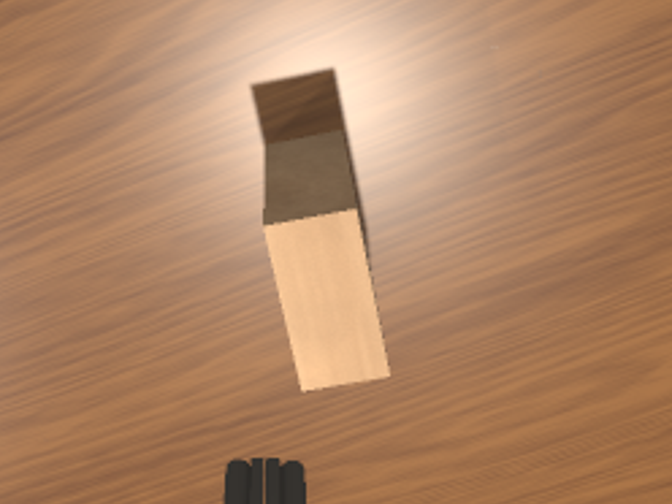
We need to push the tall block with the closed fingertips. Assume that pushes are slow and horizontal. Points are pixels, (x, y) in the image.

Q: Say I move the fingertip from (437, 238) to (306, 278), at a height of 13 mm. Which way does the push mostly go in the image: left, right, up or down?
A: left

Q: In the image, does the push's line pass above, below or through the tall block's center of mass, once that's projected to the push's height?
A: Below it

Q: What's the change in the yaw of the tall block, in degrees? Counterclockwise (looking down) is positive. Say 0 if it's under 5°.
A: -46
